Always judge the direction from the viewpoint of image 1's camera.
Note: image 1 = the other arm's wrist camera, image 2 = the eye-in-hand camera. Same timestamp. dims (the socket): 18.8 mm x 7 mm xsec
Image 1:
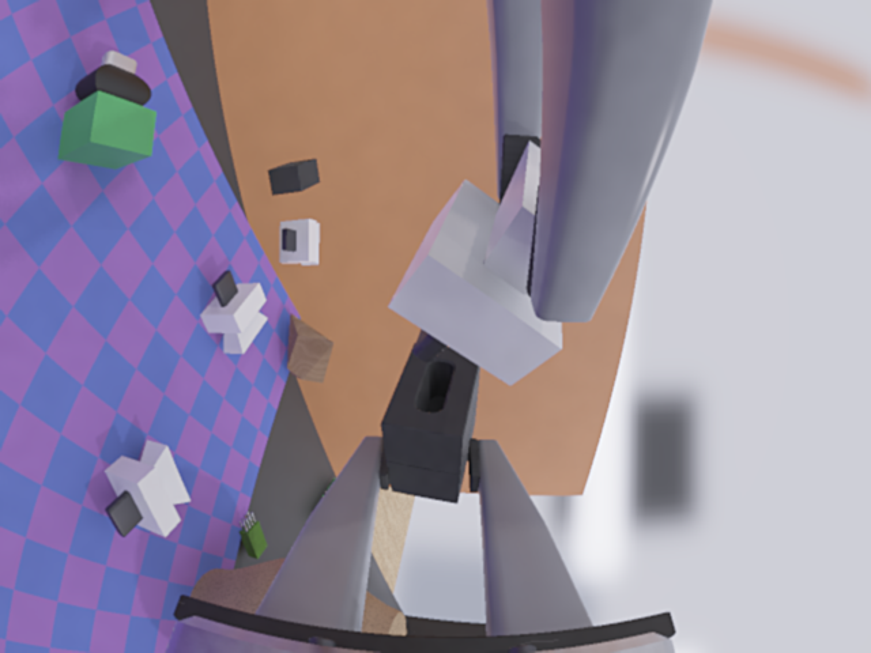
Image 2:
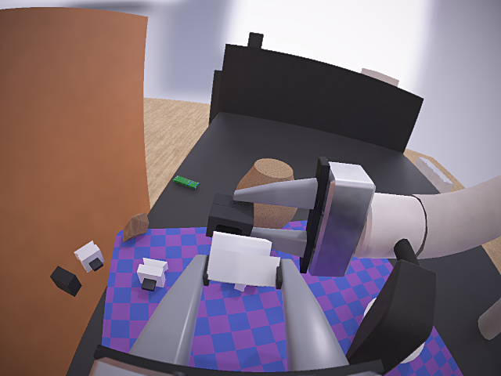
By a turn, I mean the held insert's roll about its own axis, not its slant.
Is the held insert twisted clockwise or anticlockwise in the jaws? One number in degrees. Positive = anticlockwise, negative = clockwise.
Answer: -7
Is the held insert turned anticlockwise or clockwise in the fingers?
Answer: Clockwise
